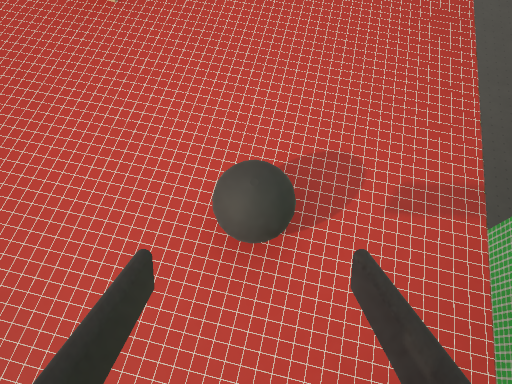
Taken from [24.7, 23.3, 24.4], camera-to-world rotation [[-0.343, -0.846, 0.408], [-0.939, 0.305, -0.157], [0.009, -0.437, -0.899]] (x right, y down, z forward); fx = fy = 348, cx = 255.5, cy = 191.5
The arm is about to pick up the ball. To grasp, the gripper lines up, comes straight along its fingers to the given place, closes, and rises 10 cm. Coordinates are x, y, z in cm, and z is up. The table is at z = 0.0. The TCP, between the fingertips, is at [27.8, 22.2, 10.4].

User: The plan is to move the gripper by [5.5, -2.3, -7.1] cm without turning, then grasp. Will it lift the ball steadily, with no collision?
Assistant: Yes
